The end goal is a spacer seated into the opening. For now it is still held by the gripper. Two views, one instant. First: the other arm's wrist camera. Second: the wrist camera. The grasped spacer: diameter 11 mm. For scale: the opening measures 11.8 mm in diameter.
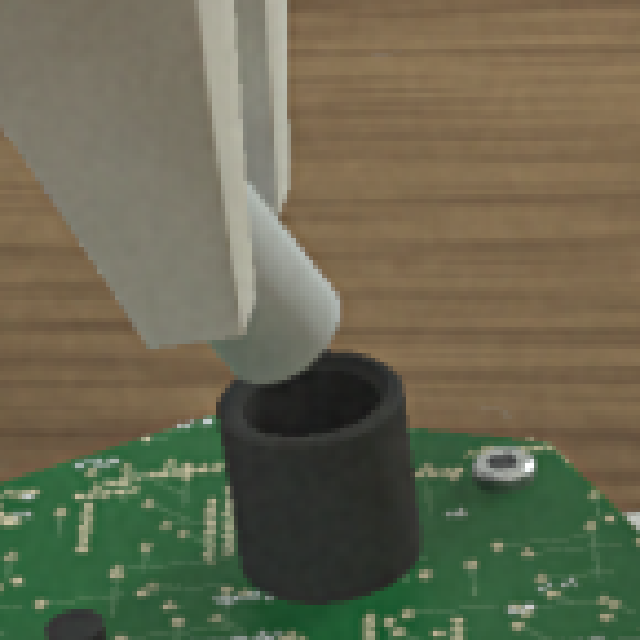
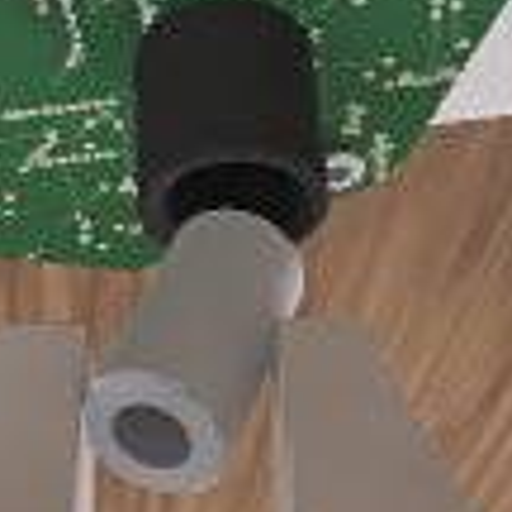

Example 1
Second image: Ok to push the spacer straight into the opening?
Not yet. Swing the spacer's tail end 19° right and 22° to the far side, pivoting on its tip. Move the spacer 2 mm to the far side. Then push it straight in.
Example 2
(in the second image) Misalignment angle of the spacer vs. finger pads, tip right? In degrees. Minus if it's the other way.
20
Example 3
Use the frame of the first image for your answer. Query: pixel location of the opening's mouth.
(309, 394)
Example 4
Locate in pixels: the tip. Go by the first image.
(282, 330)
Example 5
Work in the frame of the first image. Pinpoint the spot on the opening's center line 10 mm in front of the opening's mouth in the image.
(295, 292)
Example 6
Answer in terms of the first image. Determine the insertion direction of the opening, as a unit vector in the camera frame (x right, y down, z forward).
[0.12, 0.85, 0.51]
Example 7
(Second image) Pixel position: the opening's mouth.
(233, 212)
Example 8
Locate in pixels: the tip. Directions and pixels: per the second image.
(237, 268)
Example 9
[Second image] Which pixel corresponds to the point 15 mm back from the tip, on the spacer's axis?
(174, 390)
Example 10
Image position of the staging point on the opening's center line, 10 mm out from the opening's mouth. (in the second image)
(239, 316)
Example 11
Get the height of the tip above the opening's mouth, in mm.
6 mm
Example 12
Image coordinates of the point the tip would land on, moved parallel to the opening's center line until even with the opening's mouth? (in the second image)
(232, 202)
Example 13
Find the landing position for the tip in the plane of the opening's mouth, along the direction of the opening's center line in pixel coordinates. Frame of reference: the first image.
(291, 395)
